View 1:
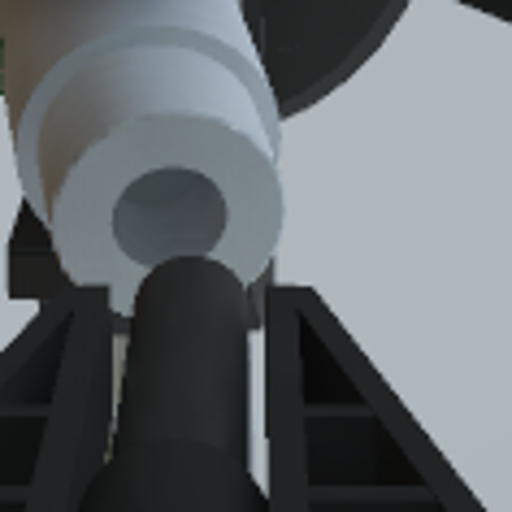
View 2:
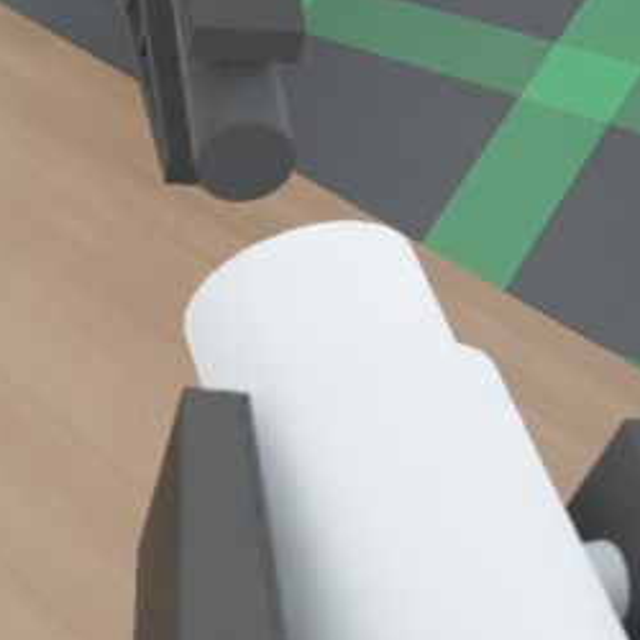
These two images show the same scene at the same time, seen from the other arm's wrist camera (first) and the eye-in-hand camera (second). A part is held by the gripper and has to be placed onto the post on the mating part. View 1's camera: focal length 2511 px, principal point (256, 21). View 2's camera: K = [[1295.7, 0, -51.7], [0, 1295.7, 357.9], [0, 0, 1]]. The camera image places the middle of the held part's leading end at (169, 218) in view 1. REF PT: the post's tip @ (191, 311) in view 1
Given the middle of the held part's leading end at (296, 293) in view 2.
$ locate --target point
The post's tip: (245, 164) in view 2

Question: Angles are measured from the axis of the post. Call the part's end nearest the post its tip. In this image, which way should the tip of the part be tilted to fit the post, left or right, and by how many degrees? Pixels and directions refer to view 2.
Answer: Right, 9 degrees

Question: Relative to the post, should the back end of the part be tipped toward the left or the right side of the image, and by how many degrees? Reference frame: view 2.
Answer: Toward the left side, 9 degrees

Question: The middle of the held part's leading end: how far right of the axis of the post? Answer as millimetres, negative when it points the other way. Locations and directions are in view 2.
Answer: +2.2

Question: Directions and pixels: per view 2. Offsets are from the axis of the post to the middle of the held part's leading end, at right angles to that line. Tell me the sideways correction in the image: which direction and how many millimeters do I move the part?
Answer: Left, 2.2 mm

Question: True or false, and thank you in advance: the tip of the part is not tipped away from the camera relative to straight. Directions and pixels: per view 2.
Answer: True

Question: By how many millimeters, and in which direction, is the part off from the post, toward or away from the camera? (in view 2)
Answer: 3.0 mm away from the camera

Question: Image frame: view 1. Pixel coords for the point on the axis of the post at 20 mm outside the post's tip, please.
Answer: (197, 235)

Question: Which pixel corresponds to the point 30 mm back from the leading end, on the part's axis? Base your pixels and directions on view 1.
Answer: (125, 60)

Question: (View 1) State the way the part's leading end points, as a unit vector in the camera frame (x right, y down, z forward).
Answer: [0.17, 0.41, -0.89]

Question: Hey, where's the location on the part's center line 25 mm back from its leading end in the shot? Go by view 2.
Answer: (405, 568)

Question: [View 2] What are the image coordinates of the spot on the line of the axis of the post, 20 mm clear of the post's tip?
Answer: (273, 323)

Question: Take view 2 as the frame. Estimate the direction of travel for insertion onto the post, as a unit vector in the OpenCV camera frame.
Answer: [0.04, -0.73, 0.68]

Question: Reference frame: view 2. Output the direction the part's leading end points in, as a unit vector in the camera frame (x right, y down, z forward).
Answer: [-0.18, -0.83, 0.53]

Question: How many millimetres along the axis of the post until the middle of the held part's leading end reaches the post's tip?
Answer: 14.3 mm

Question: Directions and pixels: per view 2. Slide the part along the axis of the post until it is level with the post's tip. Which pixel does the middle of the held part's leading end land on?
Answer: (274, 184)

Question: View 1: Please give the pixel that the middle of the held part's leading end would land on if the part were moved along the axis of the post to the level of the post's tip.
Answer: (163, 271)

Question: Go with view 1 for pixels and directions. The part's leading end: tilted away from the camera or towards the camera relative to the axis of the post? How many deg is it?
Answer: away, 12°
